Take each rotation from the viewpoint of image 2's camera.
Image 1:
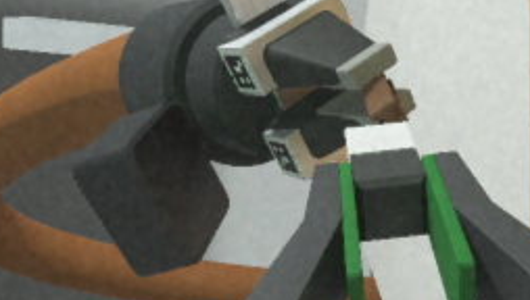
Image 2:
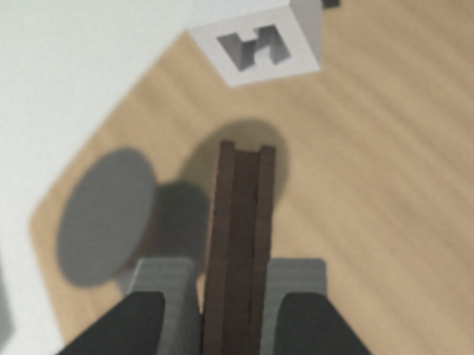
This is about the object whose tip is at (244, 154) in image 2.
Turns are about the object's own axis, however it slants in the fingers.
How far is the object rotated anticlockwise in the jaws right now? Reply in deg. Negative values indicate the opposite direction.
-14

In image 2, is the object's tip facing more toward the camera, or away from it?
away

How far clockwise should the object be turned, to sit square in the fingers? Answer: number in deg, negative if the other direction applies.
-14
